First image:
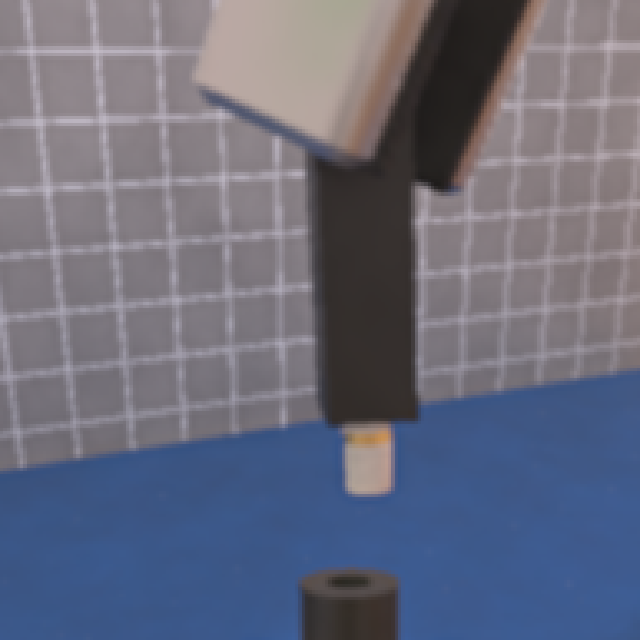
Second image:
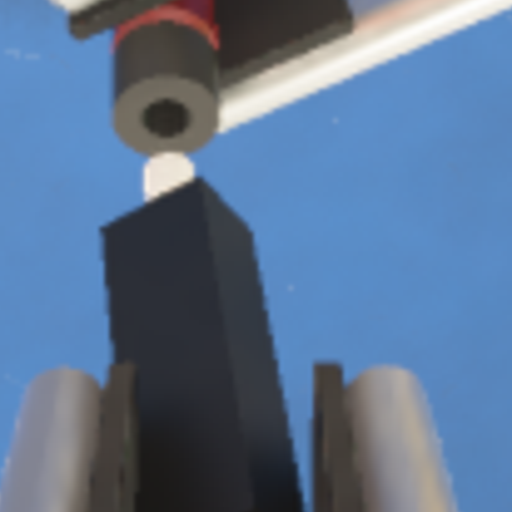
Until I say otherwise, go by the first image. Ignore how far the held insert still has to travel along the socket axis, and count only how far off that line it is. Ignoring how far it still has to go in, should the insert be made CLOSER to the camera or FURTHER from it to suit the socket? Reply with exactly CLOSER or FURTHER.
FURTHER
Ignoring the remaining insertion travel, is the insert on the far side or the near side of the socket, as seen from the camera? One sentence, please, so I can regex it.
It is on the near side.
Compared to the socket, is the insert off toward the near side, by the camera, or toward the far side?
Toward the near side, 1 mm.
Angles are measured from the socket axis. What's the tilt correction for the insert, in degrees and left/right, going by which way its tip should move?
2° left
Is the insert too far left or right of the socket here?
right
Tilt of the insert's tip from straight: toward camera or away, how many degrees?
Away, 4°
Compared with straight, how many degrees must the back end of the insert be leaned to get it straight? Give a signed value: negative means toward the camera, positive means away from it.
+4°
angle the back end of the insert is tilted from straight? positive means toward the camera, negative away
+4°
